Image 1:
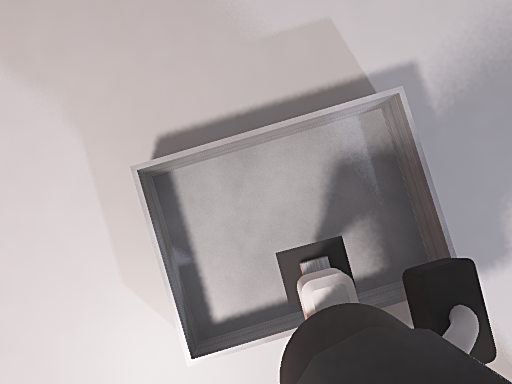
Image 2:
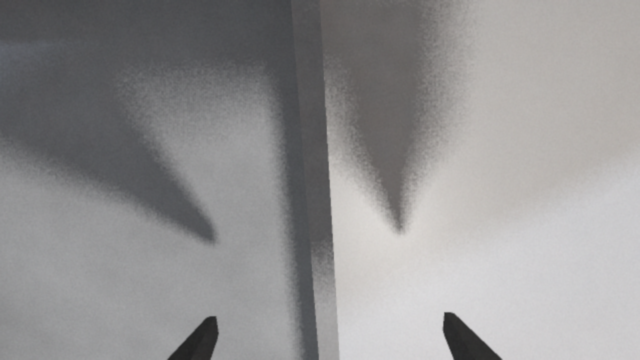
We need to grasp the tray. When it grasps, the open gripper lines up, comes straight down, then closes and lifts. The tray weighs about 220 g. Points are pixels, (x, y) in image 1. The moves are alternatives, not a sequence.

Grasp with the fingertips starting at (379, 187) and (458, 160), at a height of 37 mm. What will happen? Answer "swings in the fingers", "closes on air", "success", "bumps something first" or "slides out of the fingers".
success

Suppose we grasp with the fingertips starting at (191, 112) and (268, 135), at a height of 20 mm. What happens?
A finger hits the tray on the way in.

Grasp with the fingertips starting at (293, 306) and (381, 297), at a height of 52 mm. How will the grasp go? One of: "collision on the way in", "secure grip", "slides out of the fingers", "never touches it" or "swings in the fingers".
collision on the way in
